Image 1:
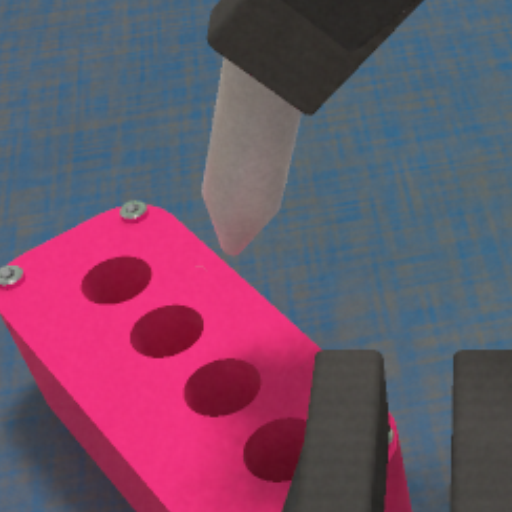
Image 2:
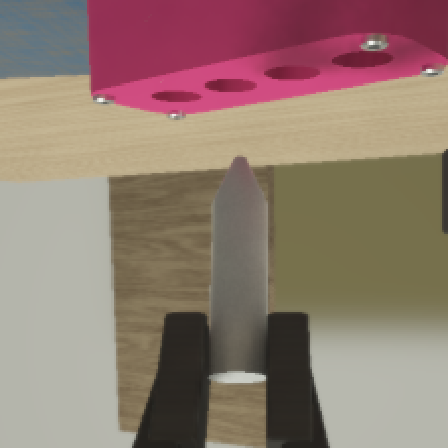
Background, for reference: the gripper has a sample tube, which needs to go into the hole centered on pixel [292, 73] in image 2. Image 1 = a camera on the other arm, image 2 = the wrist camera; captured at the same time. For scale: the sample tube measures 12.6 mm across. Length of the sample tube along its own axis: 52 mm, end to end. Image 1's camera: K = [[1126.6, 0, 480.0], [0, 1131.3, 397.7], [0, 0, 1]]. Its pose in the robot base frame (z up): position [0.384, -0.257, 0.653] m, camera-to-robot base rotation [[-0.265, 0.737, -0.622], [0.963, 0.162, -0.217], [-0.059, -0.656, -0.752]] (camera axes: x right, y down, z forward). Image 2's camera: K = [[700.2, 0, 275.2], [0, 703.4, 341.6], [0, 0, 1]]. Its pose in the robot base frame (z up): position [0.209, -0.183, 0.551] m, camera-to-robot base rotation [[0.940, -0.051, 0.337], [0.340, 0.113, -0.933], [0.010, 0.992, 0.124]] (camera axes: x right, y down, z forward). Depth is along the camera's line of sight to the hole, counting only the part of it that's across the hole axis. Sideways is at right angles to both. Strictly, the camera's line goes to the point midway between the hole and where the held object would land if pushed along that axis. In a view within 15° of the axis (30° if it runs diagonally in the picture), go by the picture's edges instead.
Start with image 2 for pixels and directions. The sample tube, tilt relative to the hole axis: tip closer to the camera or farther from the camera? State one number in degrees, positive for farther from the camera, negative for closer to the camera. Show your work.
If it were straight, the sample tube would be seen about 83° from end-on
It's seen about 62° from end-on
Its rear end leans 83 - 62 = 21° closer to the camera, so its tip points farther from the camera
So: +21
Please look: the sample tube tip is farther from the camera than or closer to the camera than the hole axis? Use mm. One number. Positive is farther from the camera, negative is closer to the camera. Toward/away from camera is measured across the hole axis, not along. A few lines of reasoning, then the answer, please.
Image 2: tip at (240, 159), hole at (292, 73)
Image 1: tip at (231, 249), hole at (222, 387)
Let g be the gap along the axis, d the offset away from image 2's camera, and s the offset to the right in image 2
s ≈ -12.4 mm
In image 2 it looks 18.4 mm out along the axis: 0.97 g + 0.24 d + 0.01 s = 18.4
In image 1 it looks 8.9 mm across the axis (right is positive): -0.95 d - 0.32 s = 8.9
Solving: g = 20.4 mm, d = -5.2 mm
So: -5.2
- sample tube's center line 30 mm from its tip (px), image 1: (260, 99)
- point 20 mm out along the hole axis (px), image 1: (193, 304)
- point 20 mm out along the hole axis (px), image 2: (292, 160)
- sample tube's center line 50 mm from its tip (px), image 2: (237, 370)
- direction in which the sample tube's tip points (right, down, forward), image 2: [0.00, -0.97, 0.24]
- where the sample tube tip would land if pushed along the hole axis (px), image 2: (239, 68)
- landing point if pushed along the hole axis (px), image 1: (256, 333)
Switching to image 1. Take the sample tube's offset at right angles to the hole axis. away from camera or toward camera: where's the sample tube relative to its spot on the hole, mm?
away from camera, 10.4 mm
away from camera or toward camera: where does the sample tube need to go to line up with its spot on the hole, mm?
toward camera, 10.4 mm
